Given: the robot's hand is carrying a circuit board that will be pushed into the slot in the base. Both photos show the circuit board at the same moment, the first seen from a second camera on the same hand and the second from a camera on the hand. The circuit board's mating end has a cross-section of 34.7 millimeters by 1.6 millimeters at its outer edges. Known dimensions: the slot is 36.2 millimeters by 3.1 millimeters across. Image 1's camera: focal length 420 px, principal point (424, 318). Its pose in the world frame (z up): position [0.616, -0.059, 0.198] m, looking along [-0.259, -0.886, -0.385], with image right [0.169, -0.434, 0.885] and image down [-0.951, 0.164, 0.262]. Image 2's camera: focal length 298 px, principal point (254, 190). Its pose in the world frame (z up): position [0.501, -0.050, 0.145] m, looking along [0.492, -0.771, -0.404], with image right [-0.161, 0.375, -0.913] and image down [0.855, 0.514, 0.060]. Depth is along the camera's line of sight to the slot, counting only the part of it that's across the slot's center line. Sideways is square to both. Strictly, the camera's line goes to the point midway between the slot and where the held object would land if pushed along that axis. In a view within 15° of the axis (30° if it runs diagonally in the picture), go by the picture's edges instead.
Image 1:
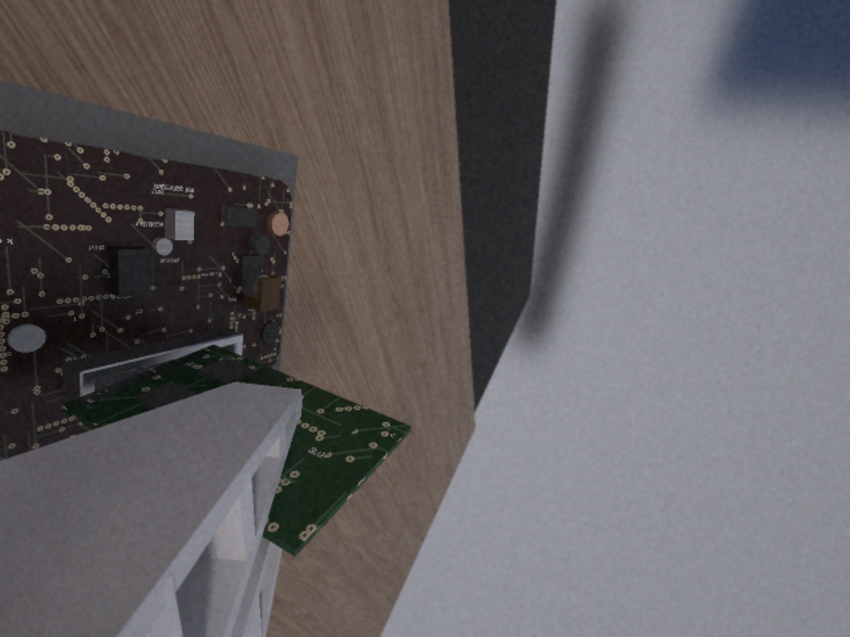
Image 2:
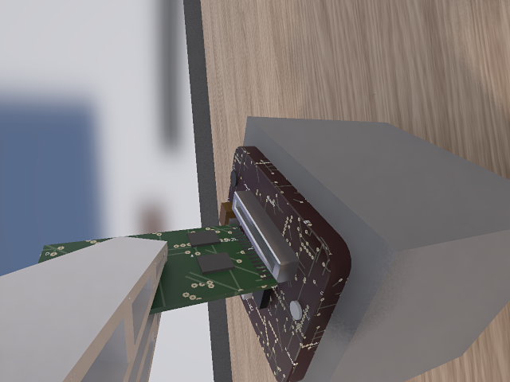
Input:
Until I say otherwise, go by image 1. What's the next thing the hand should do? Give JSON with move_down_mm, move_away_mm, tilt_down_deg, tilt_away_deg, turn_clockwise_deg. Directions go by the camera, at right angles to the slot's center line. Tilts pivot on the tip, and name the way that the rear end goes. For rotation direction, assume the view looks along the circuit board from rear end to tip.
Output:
{"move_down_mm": -4.2, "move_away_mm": 7.3, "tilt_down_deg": 0, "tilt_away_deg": 0, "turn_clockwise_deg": 8}
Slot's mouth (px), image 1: (176, 365)
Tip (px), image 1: (148, 372)
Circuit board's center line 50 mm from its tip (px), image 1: (315, 454)
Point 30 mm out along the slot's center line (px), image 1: (262, 405)
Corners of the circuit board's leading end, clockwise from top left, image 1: (60, 404), (213, 344), (213, 349), (62, 410)
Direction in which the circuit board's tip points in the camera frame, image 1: [-0.88, -0.26, 0.38]
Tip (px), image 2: (254, 250)
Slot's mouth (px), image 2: (251, 231)
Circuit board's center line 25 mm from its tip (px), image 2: (177, 262)
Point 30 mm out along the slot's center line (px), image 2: (164, 242)
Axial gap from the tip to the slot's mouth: 2 mm
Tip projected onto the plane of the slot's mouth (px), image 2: (259, 250)
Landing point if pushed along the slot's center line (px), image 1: (142, 369)
